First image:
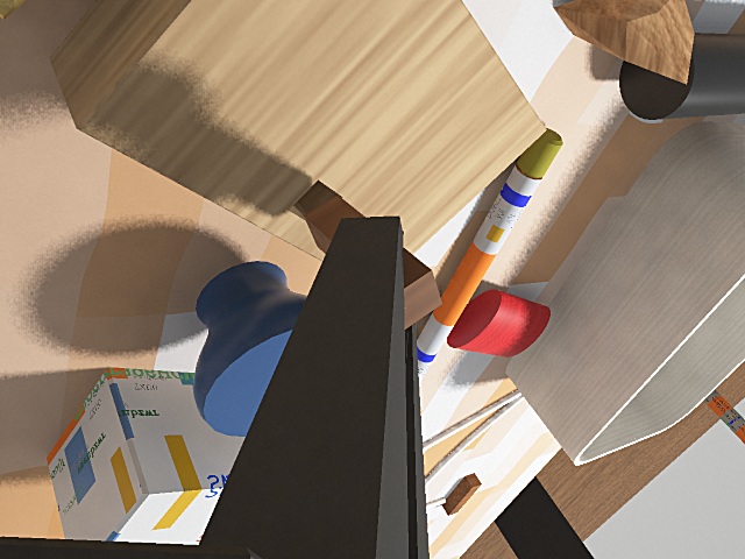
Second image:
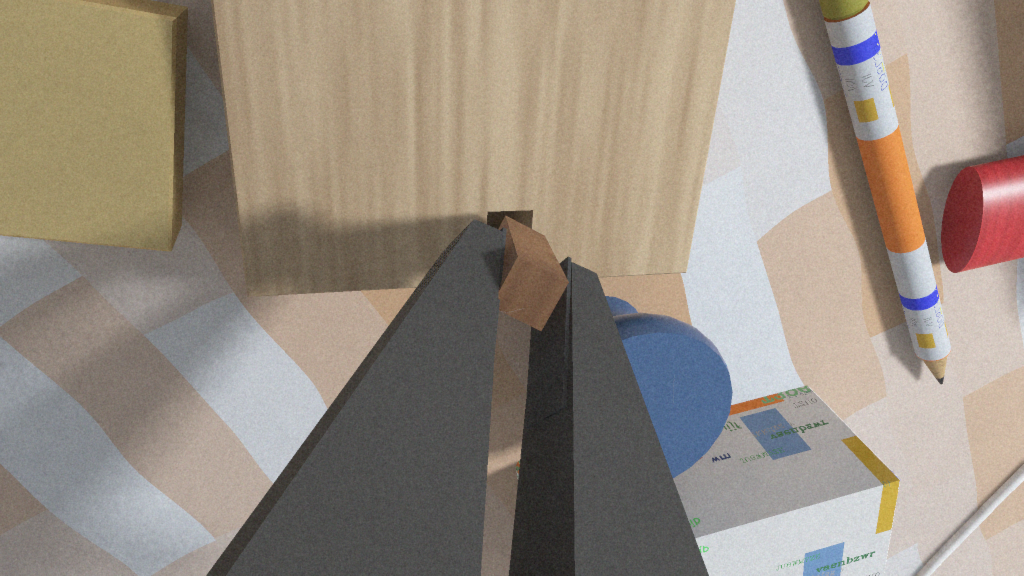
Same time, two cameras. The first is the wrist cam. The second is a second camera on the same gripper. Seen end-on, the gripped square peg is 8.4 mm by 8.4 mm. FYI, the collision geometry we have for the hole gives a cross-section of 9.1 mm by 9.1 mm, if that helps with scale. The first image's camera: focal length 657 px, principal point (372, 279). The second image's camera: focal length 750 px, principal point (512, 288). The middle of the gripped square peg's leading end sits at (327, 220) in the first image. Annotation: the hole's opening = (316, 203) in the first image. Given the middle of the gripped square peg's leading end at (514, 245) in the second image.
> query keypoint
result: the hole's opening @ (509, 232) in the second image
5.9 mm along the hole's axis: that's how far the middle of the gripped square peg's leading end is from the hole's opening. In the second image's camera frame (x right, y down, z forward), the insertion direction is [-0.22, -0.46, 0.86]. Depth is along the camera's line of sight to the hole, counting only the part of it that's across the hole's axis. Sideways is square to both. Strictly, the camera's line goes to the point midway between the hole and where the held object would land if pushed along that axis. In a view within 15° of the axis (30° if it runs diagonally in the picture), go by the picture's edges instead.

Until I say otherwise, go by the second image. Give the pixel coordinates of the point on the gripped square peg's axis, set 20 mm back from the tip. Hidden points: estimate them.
(522, 271)
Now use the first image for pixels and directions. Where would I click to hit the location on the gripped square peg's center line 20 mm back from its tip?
(377, 264)
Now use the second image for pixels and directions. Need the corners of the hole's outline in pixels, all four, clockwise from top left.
(487, 211), (533, 210), (530, 252), (485, 254)
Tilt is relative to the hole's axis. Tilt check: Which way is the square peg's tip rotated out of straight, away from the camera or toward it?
The tip is rotated 15.4° away from the camera.
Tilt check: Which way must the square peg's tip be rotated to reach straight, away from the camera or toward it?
The tip must be rotated 15.4° toward the camera.
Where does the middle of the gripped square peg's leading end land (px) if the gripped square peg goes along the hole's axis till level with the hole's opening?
(507, 232)
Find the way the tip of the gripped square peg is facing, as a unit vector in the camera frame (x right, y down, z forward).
[-0.06, -0.27, 0.96]
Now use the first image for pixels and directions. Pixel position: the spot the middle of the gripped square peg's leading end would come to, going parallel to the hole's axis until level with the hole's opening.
(315, 203)
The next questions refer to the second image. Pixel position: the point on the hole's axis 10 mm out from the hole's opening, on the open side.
(521, 254)
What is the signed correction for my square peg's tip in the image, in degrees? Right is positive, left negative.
-2.6°
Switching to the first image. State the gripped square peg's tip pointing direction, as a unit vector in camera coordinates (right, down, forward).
[-0.51, -0.47, 0.72]
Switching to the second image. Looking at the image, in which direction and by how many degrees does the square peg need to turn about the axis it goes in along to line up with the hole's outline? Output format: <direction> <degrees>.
counterclockwise 26.5
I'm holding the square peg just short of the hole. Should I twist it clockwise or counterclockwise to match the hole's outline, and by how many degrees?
Counterclockwise, 26.5 degrees.
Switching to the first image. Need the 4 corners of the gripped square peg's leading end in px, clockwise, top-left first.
(303, 215), (337, 194), (349, 225), (317, 246)
